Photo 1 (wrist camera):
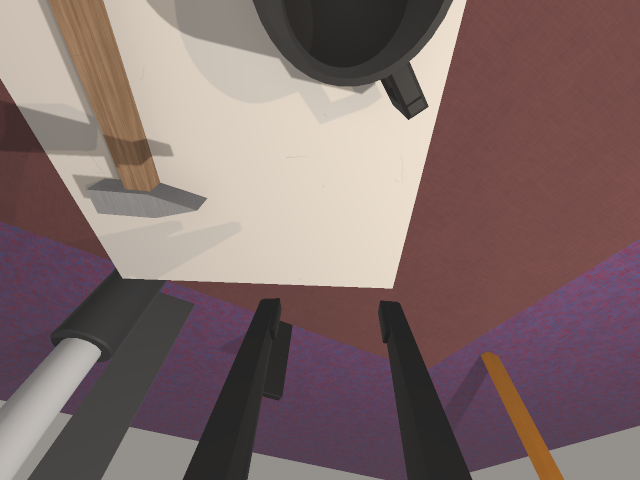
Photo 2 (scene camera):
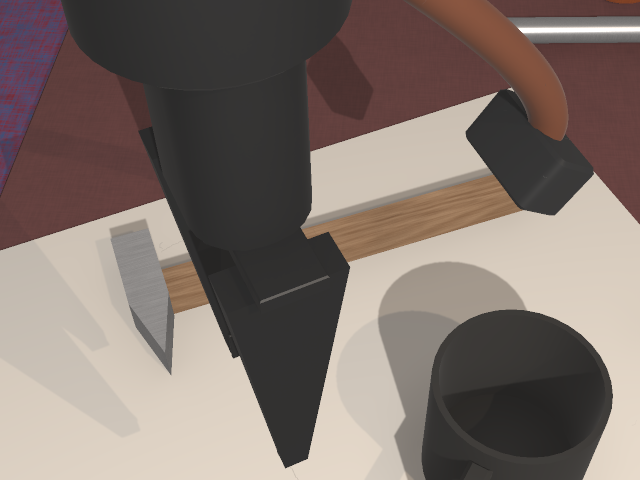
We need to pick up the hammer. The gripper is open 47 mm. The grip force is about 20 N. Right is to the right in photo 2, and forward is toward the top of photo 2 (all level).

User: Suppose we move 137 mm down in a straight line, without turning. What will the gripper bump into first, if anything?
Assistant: Nothing
